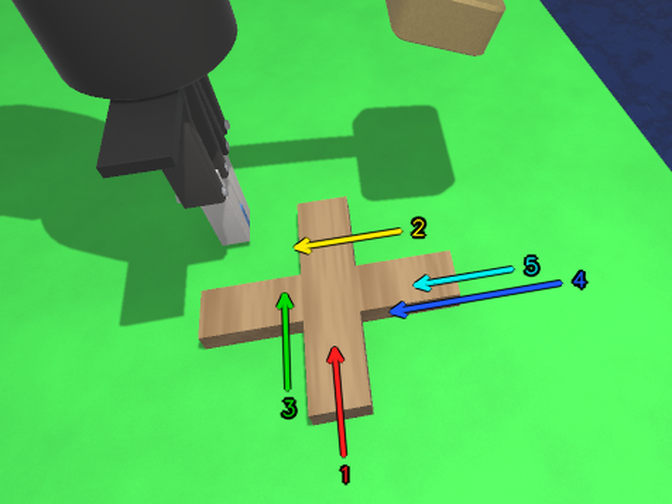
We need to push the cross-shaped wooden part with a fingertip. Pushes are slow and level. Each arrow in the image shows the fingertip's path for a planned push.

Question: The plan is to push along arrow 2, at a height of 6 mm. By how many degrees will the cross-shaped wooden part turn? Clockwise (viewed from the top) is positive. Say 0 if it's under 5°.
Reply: -28
